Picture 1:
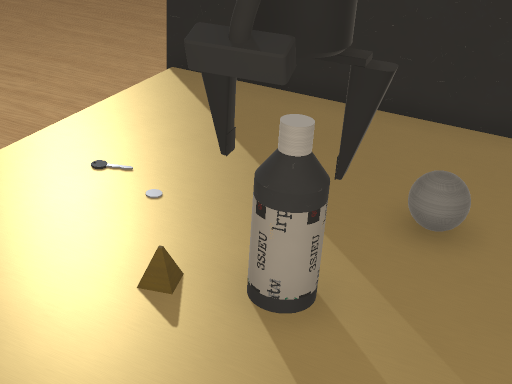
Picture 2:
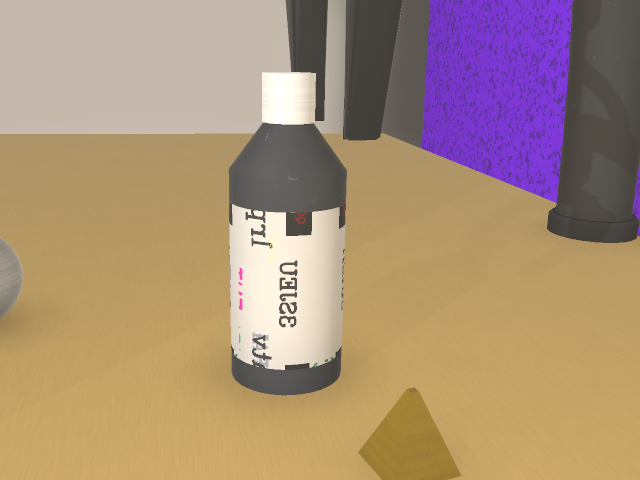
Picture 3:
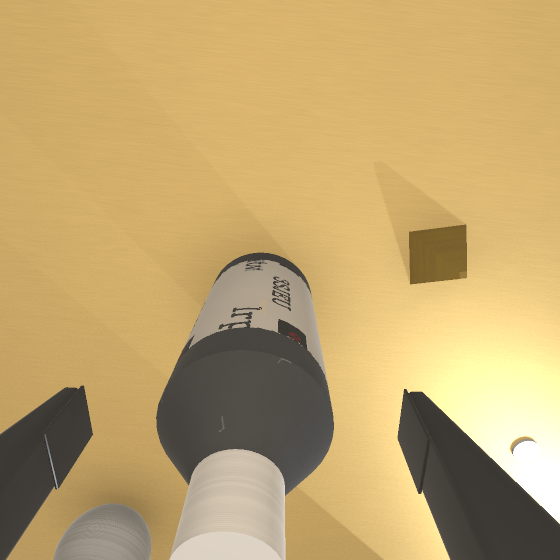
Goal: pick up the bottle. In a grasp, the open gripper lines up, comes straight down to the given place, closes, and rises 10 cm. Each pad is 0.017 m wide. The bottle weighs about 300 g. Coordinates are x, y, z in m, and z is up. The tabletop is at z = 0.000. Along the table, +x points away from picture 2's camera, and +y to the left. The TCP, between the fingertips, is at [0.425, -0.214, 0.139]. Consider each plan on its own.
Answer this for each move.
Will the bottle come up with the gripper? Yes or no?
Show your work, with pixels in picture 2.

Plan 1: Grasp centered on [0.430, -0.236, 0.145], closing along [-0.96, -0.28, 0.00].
Open fingertips: [347, 110] and [405, 126]
Their height above the table: 0.145 m
Way in: clear.
Between the pads: nothing. They close 0.024 m to the side of it.
Answer: No

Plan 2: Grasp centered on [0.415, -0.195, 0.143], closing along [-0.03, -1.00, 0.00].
Open fingertips: [211, 120] and [382, 124]
Their height above the table: 0.143 m
Way in: clear.
The fingers overlap it by 0.025 m from their tips.
Width at the pads: 0.028 m
Once gripped, the pads press on it head-on.
Weight: about 300 g
Center of mass: [287, 255], 0.007 m horizontally from the middle of where it's gripped
The pads can hold that.
Answer: Yes

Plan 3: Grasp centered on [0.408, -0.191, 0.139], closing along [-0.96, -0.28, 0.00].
Open fingertips: [271, 121] and [312, 141]
Their height above the table: 0.139 m
Way in: clear.
The fingers overlap it by 0.028 m from their tips.
Width at the pads: 0.032 m
Once gripped, the pads press on it about 20° from head-on.
Weight: about 300 g
Center of mass: [287, 255], 0.002 m horizontally from the middle of where it's gripped
The pads can hold that.
Answer: Yes
